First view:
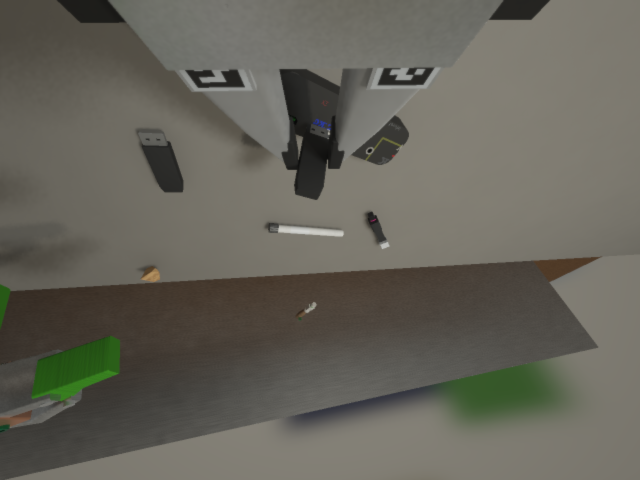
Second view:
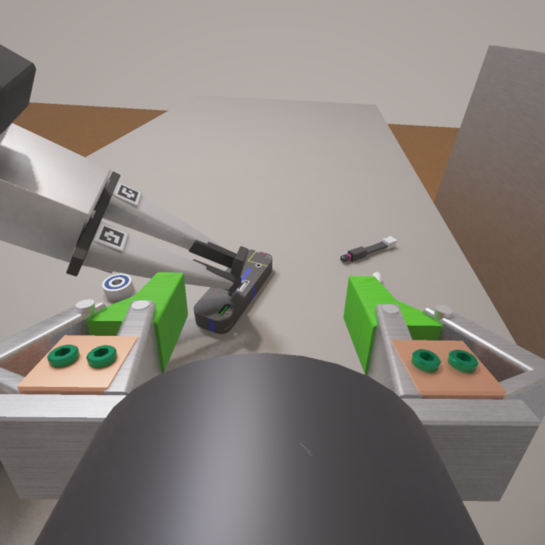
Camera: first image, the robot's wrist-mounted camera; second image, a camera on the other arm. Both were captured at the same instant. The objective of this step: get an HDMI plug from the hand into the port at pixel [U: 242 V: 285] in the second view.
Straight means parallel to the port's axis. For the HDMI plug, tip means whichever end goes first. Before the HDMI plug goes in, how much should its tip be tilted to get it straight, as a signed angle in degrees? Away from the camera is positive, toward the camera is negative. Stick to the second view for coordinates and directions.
-17°
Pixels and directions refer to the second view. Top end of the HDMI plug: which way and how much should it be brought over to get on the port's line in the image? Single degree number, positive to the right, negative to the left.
-11°
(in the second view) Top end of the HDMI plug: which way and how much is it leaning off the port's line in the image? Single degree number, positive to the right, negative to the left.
11°
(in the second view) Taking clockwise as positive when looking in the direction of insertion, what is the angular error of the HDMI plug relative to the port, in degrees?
-11°
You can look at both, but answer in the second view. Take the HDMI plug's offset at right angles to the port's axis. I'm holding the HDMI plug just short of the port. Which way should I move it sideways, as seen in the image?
Right.
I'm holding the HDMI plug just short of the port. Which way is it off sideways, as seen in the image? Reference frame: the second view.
Left.
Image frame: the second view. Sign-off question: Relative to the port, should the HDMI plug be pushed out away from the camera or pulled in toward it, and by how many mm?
Out away from the camera, 10.8 mm
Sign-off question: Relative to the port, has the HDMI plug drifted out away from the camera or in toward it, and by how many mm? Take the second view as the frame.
In toward the camera, 10.8 mm
